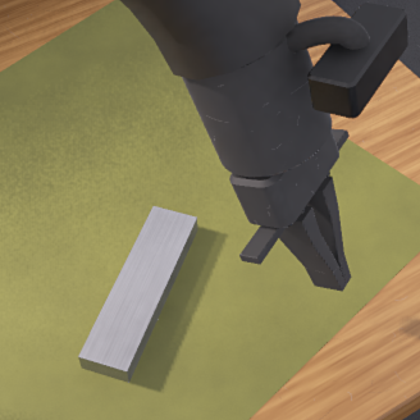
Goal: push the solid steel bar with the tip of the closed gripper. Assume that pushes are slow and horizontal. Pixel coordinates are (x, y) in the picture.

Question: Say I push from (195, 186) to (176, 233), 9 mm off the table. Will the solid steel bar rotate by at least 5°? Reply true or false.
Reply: false
